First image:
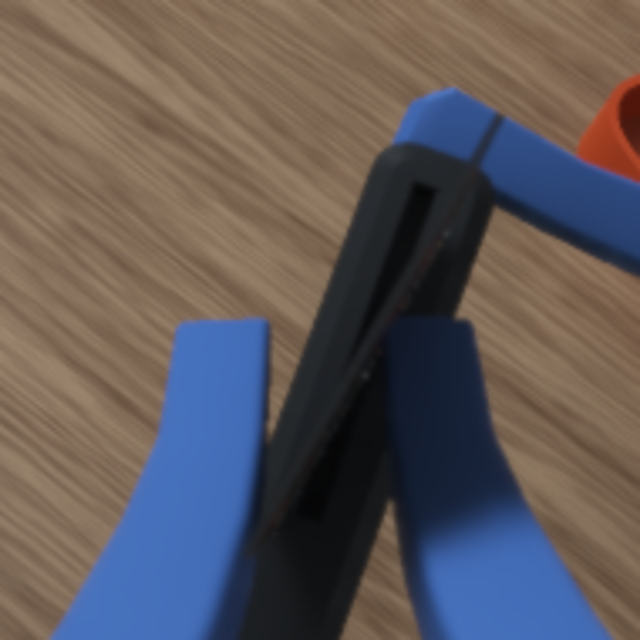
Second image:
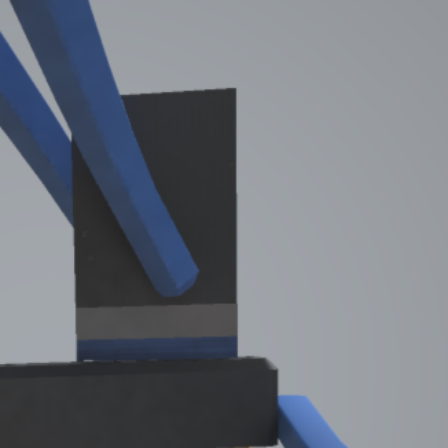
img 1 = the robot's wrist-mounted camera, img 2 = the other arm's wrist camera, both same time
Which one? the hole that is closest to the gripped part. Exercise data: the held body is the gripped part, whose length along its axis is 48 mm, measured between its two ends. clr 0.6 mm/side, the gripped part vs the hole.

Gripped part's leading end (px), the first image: (358, 377)
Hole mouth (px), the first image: (367, 349)
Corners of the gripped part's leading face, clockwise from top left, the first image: (435, 234), (444, 239), (279, 524), (270, 519)
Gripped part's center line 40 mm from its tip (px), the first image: (371, 342)
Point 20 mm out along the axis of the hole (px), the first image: (374, 330)
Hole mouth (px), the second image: (169, 359)
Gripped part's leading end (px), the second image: (156, 359)
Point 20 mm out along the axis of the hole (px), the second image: (168, 252)
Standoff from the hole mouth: 0.2 mm
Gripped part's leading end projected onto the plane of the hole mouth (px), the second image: (156, 360)
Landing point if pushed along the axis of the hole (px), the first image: (358, 377)
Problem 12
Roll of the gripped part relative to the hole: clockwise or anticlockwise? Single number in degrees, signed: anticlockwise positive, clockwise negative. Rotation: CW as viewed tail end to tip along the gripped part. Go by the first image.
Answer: -10
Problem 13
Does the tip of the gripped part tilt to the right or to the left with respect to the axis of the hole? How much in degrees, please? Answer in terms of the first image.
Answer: 0 degrees
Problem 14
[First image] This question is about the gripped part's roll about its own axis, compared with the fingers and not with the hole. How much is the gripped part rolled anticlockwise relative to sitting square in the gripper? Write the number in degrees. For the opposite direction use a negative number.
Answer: -31
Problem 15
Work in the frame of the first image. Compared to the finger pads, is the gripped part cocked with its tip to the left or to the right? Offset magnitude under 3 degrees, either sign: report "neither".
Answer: neither
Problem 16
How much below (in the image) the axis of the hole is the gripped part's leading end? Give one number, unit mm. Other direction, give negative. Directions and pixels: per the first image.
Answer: 2.5
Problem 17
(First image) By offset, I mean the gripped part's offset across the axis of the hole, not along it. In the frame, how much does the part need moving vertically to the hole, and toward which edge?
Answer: 2.5 mm, toward the top edge
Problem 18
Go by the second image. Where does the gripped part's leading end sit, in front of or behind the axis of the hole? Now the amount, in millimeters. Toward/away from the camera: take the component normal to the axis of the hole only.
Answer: In front, 0.7 mm
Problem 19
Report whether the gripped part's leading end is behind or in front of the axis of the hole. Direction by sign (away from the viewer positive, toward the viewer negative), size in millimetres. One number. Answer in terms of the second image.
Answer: -0.7
